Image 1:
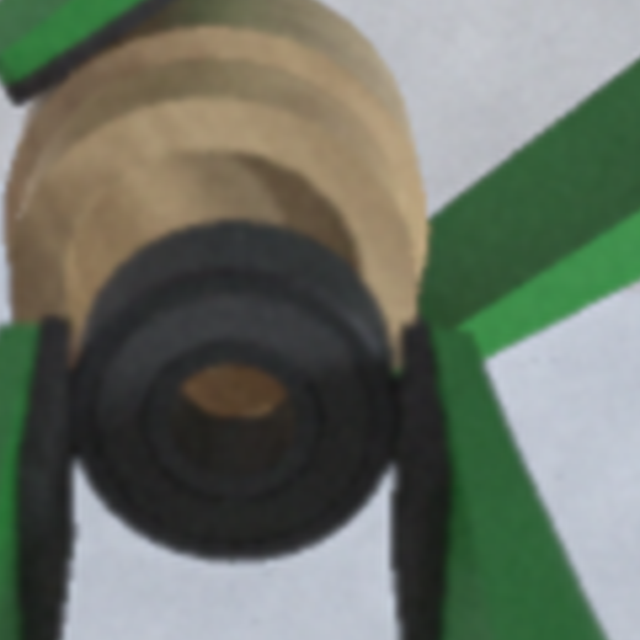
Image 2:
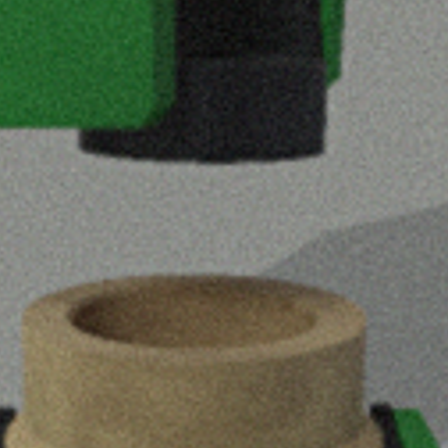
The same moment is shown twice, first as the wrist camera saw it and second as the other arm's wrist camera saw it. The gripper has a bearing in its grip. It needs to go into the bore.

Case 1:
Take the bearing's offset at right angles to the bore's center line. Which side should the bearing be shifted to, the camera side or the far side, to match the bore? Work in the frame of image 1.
The far side, 2 mm.
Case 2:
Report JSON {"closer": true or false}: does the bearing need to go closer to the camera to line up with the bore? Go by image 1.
{"closer": false}
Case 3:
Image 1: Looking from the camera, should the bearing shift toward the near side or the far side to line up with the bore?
Far side
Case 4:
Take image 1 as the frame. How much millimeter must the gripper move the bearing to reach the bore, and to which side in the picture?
2 mm to the left
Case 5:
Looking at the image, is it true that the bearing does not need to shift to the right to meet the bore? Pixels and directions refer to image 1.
Yes
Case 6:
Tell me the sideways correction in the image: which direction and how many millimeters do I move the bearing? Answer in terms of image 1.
Left, 2 mm
